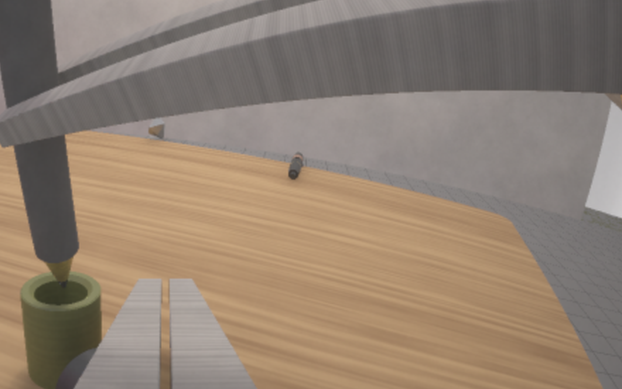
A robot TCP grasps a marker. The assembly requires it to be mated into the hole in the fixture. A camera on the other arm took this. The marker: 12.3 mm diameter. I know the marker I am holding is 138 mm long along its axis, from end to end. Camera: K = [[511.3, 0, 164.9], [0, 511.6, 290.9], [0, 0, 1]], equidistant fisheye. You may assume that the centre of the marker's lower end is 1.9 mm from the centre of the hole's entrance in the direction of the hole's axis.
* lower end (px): [64, 286]
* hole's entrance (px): [60, 288]
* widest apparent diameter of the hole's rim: 54 px
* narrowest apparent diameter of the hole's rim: 26 px
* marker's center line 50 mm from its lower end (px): [38, 134]
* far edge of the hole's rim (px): [60, 276]
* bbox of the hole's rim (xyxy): [33, 276, 87, 302]
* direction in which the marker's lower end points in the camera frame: [-0.01, 0.69, 0.72]
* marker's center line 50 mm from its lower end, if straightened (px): [61, 114]
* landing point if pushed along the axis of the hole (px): [64, 292]
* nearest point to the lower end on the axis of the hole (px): [60, 283]

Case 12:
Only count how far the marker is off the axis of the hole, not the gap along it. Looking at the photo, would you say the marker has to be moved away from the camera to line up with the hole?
Yes

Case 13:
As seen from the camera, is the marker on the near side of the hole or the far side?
near

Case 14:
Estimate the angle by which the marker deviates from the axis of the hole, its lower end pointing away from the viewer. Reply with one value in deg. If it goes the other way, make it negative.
16.4

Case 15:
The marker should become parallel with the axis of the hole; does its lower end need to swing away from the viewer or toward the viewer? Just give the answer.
toward

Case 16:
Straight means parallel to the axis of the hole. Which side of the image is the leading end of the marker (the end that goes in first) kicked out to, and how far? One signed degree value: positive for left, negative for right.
-6.1°

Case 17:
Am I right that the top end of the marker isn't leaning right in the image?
Yes
